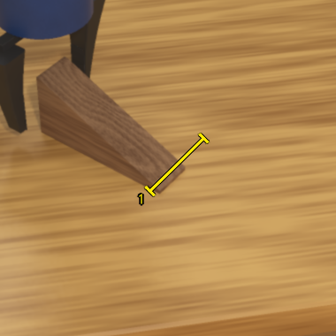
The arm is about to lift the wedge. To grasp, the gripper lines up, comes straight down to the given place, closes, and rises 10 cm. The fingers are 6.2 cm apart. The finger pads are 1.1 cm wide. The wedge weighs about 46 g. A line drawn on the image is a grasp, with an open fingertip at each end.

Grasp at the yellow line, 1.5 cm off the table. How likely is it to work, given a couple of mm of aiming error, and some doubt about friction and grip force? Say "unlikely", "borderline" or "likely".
unlikely
